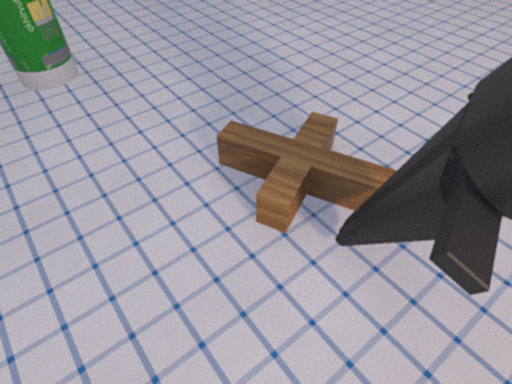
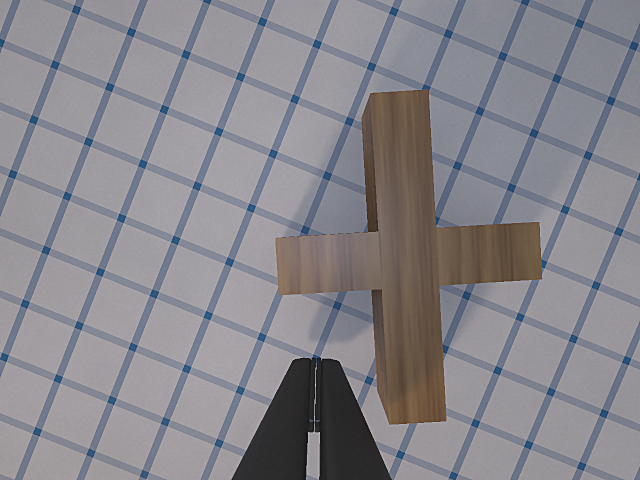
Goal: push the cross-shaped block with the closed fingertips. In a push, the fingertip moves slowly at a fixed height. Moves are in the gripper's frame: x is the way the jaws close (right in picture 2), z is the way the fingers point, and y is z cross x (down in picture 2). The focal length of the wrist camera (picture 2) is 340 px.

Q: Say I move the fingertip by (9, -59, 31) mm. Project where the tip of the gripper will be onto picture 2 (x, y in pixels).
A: (347, 171)

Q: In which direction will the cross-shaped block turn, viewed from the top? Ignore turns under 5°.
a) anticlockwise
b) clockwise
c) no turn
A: b
